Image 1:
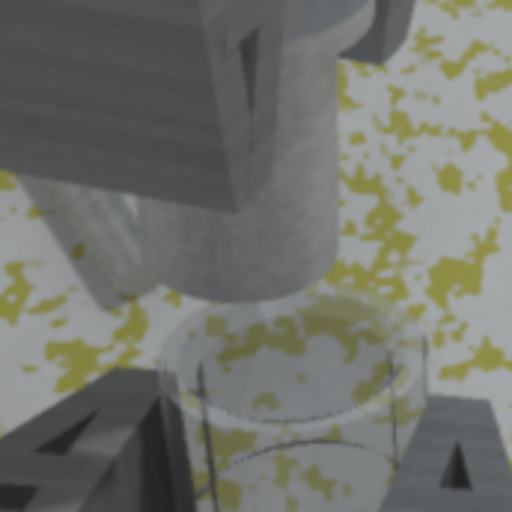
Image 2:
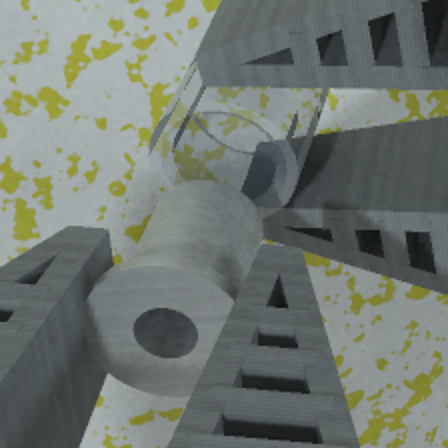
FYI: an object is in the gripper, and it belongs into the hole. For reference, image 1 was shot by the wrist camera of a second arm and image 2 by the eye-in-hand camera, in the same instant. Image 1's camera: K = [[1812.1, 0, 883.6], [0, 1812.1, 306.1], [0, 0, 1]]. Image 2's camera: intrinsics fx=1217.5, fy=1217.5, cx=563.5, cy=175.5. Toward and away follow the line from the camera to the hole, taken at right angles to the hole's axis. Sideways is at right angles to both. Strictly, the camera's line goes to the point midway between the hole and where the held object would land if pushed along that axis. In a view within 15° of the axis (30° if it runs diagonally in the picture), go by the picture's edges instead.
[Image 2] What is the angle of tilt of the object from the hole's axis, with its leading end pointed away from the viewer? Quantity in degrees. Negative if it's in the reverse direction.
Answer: +5
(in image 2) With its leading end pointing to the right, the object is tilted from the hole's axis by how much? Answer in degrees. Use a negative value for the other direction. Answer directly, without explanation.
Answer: -1
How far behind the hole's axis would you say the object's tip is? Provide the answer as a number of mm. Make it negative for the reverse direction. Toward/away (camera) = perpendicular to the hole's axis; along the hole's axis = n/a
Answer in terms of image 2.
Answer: +2.9
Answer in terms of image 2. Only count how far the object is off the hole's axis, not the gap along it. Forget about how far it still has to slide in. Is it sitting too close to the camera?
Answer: No
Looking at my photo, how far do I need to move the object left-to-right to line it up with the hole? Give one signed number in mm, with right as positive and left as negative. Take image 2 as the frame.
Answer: -1.3 mm
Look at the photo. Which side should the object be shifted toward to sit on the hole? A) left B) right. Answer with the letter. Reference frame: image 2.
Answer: A
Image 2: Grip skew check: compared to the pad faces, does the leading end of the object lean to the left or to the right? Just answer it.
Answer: Left
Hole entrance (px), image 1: [294, 353]
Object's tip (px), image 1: [241, 245]
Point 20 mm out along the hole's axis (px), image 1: [272, 106]
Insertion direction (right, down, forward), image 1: [-0.10, 0.83, 0.55]
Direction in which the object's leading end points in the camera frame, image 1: [-0.18, 0.78, 0.59]
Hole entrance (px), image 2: [223, 164]
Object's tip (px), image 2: [208, 225]
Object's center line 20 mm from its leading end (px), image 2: [168, 326]
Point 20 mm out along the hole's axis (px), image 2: [179, 264]
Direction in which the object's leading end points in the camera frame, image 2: [-0.03, -0.51, 0.86]
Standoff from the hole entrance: 8.6 mm
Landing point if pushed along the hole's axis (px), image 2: [226, 184]
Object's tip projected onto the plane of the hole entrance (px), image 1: [251, 346]
